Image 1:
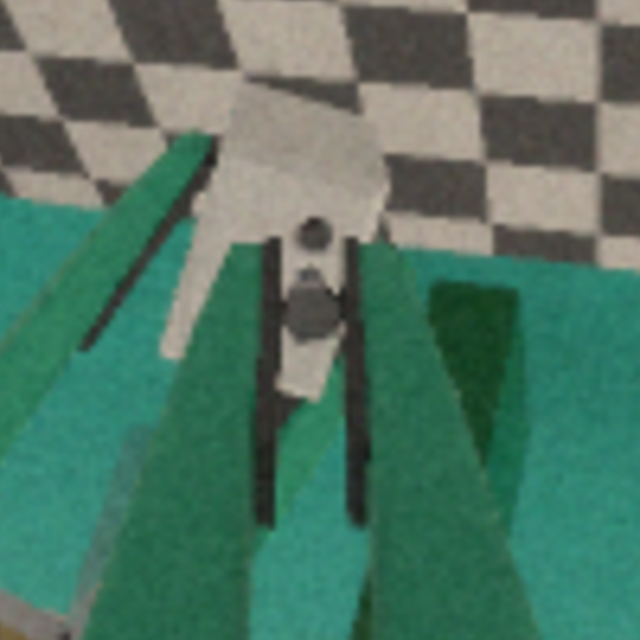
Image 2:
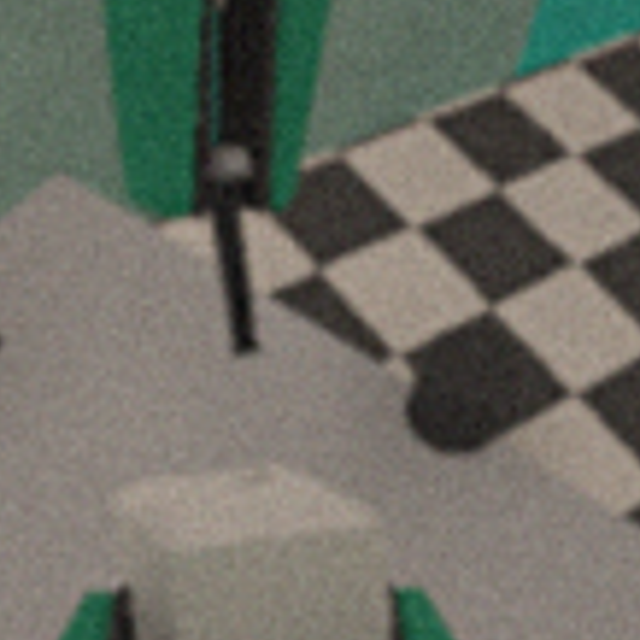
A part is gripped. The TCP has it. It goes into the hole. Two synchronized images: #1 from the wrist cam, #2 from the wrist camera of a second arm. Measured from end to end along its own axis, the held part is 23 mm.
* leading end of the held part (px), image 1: [309, 282]
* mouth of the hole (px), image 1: [314, 236]
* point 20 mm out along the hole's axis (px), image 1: [315, 279]
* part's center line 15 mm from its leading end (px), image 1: [310, 302]
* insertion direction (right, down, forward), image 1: [0.03, -0.13, 0.99]
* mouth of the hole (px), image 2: [253, 478]
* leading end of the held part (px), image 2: [247, 355]
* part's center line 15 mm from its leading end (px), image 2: [226, 223]
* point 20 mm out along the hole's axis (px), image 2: [239, 303]
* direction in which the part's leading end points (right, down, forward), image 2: [0.15, 0.99, -0.01]
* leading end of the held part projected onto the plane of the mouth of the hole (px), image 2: [257, 481]
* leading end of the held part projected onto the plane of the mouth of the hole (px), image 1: [308, 251]

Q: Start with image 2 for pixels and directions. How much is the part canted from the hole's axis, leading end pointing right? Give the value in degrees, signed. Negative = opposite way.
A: 4

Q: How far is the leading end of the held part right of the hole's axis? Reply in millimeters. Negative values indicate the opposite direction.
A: 0

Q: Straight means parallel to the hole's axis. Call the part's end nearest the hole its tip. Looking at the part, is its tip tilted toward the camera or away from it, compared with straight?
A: toward

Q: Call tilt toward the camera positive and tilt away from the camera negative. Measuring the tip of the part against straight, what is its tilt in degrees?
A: +7°

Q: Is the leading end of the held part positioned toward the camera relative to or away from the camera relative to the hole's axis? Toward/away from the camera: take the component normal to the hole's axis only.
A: toward

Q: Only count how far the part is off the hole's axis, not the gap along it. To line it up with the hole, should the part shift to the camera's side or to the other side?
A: the other side

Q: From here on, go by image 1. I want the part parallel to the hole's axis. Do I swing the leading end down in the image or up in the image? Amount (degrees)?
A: 8° up

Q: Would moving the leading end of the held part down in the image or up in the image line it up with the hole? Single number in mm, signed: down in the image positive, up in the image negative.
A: -2
